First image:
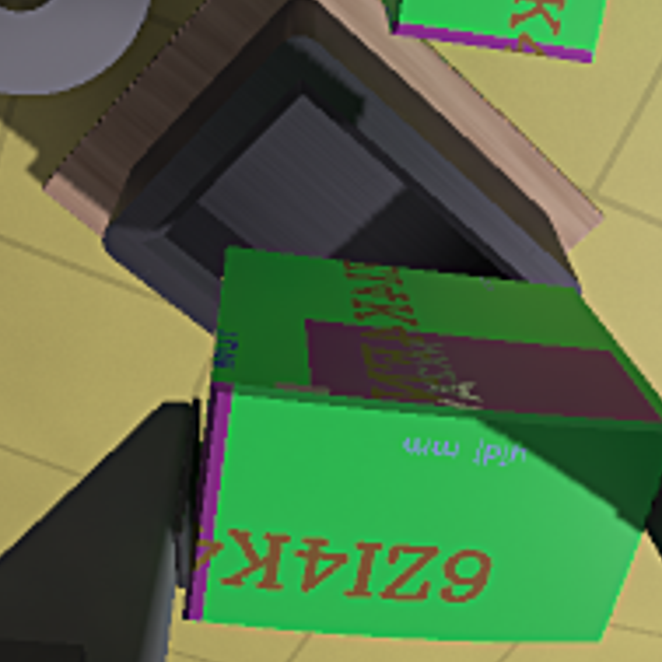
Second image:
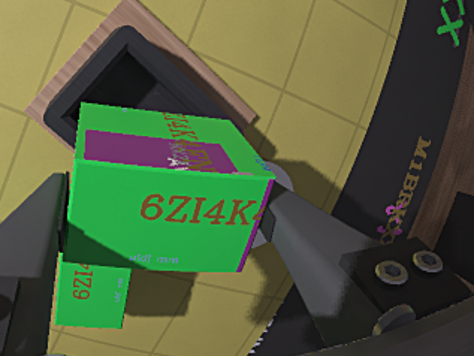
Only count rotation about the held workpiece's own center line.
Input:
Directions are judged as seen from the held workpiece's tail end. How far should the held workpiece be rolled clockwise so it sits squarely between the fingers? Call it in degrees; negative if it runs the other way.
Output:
-8.0

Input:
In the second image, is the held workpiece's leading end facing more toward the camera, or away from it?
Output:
away

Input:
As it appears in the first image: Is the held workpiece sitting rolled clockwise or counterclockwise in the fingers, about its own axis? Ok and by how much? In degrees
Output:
clockwise, 8.0°

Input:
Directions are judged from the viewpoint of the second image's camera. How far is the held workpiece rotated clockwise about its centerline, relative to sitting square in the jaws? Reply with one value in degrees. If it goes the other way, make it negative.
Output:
8.0

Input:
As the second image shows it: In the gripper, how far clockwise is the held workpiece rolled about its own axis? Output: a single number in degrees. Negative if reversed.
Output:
8.0
